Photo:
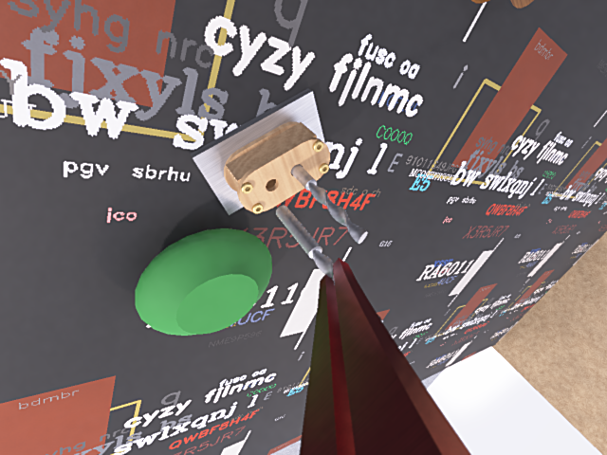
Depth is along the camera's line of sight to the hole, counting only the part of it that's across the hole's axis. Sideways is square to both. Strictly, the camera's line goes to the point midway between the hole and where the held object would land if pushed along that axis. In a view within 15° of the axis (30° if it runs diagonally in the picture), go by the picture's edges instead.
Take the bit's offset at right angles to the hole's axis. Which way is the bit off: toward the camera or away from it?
Away from the camera, 1.2 mm.
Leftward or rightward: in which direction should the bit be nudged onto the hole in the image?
Rightward
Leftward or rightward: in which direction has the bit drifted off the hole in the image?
Leftward
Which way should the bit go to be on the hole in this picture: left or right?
right
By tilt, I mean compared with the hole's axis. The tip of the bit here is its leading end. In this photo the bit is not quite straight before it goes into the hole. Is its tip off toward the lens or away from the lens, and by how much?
Away from the lens, 3°
